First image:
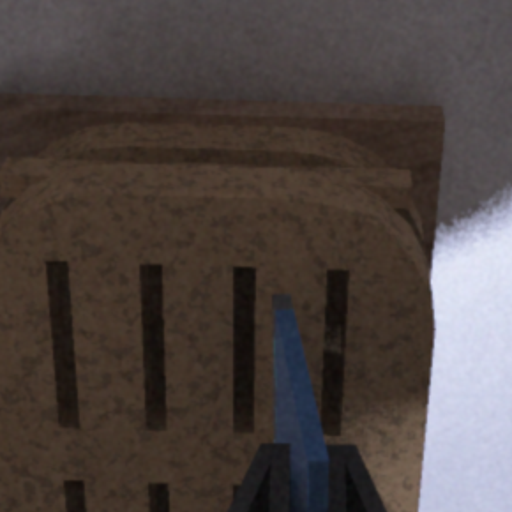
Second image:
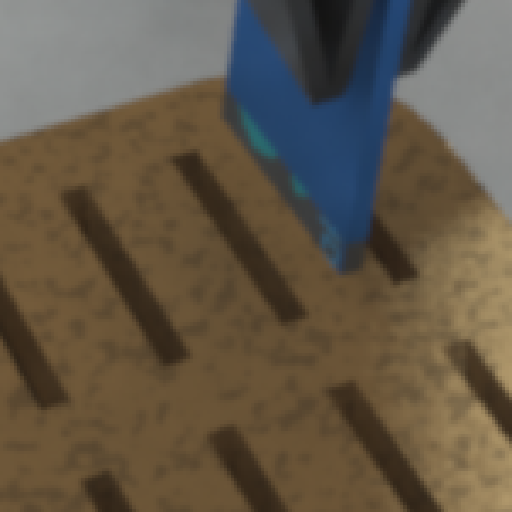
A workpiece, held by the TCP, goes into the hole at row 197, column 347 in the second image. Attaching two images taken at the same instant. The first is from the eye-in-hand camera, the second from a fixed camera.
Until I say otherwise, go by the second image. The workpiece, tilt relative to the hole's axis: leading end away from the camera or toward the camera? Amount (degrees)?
Toward, 4°

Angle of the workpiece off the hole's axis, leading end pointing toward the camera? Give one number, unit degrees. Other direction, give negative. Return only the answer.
4

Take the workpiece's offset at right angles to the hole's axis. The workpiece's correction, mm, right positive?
5 mm

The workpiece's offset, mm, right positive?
-5 mm

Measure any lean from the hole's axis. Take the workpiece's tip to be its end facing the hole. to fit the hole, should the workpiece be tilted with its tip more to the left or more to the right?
right

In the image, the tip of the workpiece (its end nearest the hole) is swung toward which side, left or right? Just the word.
left

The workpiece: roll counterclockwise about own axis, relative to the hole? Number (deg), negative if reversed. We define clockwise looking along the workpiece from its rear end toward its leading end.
1

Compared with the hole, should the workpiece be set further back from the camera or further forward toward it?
Further back

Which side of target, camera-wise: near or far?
Near.
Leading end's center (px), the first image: (281, 378)
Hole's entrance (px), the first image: (334, 355)
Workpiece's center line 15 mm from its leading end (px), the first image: (296, 453)
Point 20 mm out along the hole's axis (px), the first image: (336, 455)
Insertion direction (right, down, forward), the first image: [0.01, -0.49, 0.87]
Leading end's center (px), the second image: (288, 192)
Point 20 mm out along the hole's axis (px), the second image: (350, 30)
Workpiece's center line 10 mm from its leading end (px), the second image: (302, 105)
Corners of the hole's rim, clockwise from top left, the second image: (277, 123), (302, 115), (422, 276), (395, 285)
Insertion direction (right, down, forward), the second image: [-0.06, 0.79, 0.61]
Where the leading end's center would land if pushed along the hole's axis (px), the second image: (288, 224)
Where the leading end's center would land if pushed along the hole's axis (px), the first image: (282, 360)

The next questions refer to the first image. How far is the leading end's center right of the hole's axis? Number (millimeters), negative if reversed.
-6
